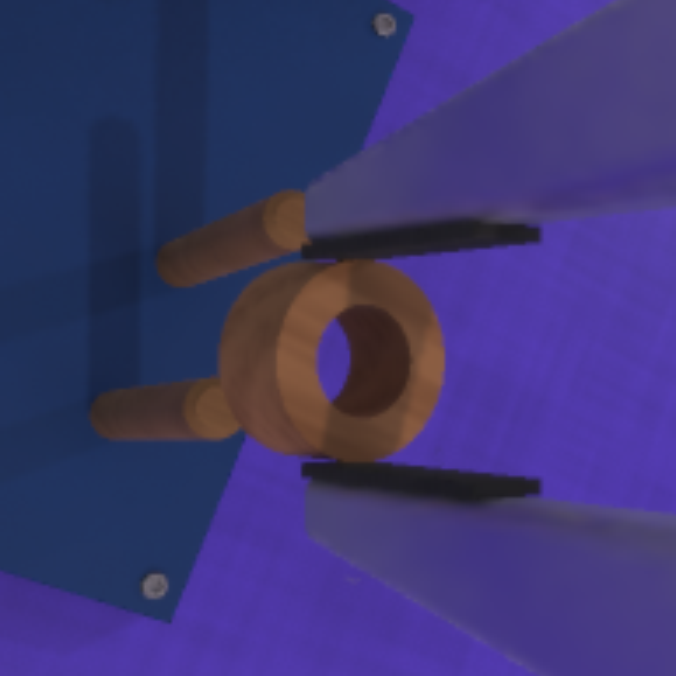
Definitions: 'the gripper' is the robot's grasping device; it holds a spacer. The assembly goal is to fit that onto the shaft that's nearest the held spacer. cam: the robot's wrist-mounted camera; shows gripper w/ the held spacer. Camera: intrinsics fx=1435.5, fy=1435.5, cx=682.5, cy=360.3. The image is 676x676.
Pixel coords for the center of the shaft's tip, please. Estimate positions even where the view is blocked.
(218, 408)
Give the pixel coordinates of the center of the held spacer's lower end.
(304, 358)
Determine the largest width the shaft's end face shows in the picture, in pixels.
44 px
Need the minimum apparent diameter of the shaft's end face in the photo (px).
43 px
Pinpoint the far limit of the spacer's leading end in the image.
(383, 349)
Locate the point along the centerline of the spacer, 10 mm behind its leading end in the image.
(357, 361)
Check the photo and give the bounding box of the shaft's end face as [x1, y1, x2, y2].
[196, 386, 240, 429]
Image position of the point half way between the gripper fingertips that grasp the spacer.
(331, 360)
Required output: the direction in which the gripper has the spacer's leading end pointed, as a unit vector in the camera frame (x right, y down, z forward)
[-0.75, -0.02, 0.66]
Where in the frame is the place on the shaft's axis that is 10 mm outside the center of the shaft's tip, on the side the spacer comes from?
(239, 406)
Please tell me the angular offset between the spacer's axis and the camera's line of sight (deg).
34°
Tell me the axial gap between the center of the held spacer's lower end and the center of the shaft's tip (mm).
42 mm
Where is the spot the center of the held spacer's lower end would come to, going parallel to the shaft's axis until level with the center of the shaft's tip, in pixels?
(204, 373)
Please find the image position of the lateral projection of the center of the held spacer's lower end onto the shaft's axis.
(321, 401)
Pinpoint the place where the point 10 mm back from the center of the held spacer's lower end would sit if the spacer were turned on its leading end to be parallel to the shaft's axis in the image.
(335, 354)
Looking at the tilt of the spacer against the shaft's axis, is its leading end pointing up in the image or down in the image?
Up
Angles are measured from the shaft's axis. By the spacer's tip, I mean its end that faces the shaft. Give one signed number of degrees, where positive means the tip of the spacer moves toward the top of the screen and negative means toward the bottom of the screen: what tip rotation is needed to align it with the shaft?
-5
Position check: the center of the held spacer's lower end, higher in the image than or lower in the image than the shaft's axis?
Higher
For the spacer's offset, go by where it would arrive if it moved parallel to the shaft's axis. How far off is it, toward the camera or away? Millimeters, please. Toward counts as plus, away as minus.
+1 mm
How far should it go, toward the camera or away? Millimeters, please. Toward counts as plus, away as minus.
-1 mm
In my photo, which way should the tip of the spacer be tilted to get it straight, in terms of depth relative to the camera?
Away from the camera
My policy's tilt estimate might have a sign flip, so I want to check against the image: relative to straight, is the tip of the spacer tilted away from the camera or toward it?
The tip is tilted toward the camera.
